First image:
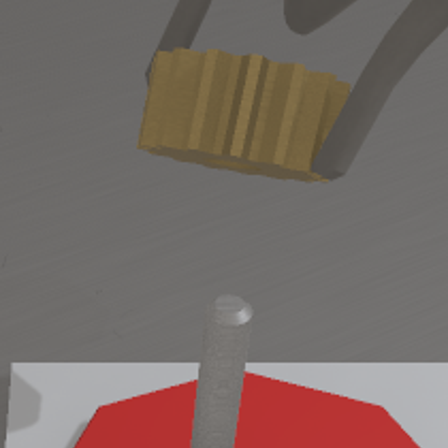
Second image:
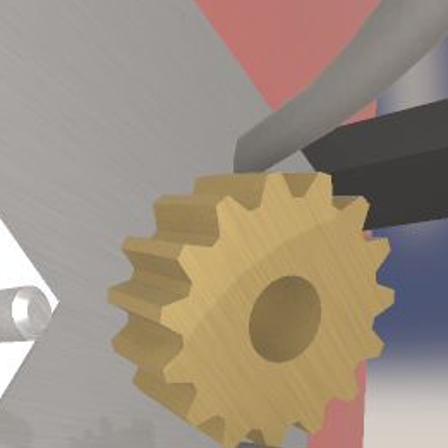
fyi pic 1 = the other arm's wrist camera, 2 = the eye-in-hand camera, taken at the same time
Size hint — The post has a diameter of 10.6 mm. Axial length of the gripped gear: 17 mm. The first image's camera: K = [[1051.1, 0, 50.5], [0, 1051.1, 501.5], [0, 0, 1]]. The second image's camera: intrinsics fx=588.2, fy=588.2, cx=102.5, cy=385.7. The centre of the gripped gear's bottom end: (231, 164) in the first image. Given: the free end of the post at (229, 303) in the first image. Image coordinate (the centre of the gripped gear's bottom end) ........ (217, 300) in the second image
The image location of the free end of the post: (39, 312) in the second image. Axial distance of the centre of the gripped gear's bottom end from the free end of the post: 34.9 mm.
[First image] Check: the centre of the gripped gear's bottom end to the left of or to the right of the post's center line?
Left
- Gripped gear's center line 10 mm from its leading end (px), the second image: (254, 311)
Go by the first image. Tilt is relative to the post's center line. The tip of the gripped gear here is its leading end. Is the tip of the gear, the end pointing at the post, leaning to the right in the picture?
No
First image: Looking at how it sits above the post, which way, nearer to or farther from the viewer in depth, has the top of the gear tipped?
Away from the viewer
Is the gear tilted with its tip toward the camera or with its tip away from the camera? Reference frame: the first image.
It's tilted 33° with its tip toward the camera.
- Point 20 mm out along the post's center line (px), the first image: (239, 224)
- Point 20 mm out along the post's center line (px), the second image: (125, 303)
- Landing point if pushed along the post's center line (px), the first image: (215, 310)
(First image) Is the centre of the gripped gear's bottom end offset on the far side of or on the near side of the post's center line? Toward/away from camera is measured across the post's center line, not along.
Near side
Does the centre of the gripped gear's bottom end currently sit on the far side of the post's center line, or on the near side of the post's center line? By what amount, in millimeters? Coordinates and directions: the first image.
Near side, 3 mm
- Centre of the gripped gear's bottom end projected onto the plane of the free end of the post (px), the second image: (54, 315)
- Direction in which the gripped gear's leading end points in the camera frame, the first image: [-0.18, 0.95, 0.25]
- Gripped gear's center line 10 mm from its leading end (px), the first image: (243, 110)
